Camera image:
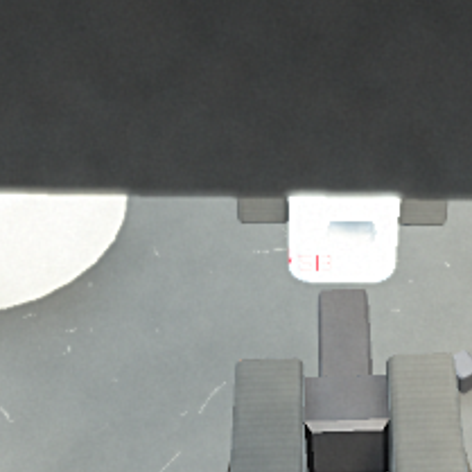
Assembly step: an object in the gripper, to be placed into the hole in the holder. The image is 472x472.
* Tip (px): (343, 300)
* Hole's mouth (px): (351, 232)
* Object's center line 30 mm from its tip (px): (347, 444)
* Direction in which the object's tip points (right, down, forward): [-0.04, -0.65, 0.76]
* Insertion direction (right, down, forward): [-0.04, -0.65, 0.76]
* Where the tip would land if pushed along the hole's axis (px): (340, 233)
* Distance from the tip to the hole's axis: 1.8 mm
